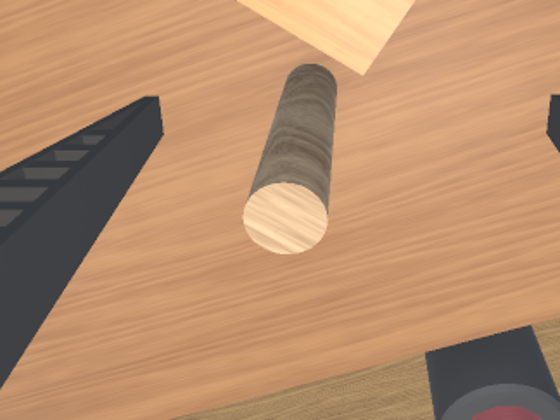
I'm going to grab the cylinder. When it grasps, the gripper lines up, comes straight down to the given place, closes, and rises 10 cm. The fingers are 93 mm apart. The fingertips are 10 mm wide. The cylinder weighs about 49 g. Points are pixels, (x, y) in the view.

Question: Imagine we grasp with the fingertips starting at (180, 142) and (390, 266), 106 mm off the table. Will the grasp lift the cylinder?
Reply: Yes.
